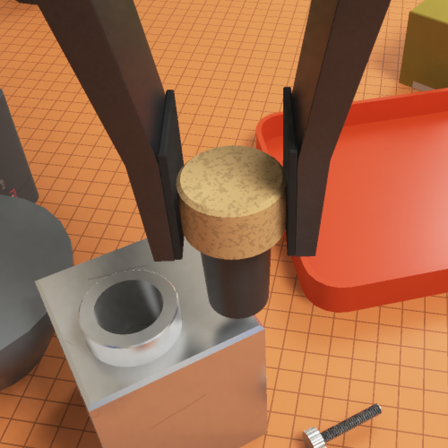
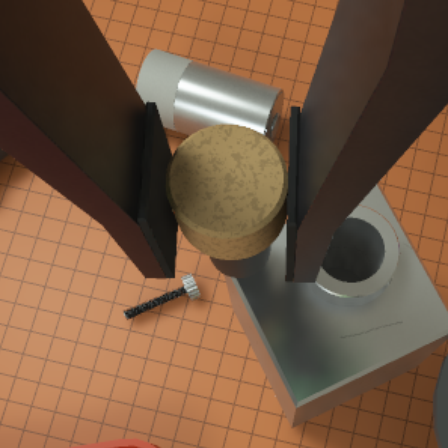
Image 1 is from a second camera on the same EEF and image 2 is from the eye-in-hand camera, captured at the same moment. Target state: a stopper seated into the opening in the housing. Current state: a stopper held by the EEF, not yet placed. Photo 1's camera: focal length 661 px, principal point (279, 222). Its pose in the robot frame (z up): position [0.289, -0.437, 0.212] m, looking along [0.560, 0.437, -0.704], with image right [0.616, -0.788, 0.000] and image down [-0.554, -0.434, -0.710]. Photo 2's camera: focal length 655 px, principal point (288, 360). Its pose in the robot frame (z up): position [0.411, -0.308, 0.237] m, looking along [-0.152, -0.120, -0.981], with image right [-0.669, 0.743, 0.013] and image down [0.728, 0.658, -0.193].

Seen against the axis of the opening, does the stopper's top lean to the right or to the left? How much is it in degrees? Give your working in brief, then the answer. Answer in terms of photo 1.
Bottom at (238, 294)
30 mm back along its center line: (233, 213)
If it were straight, that would be at (233, 215)
The difference has a component of 0.9 px to the right
At about 4.16 px/mm, that's 0.9 / 4.16 = 0.2 mm
Its top leans asin(0.2 / 30) = 0° that way
Final answer: 0°
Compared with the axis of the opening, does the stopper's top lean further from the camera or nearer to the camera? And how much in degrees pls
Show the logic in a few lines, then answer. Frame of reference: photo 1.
Bottom at (238, 294)
30 mm back along its center line: (233, 213)
If it were straight, that would be at (233, 215)
The difference has a component of 1.5 px further from the camera
At about 2.92 px/mm, that's 1.5 / 2.92 = 0.5 mm
Its top leans asin(0.5 / 30) = 1° that way, so its bottom points nearer to the camera
Final answer: further, 1°
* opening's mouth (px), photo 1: (128, 306)
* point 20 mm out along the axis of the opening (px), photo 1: (115, 256)
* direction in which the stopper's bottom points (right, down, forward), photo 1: [0.00, 0.72, 0.69]
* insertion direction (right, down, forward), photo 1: [0.00, 0.71, 0.70]
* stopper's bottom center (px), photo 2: (239, 248)
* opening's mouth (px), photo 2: (350, 249)
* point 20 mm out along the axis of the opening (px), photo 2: (359, 219)
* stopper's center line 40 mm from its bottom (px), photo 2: (227, 181)
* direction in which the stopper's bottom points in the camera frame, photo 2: [-0.01, 0.18, 0.98]
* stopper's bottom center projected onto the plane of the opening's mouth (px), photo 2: (240, 250)
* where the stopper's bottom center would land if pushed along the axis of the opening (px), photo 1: (238, 298)
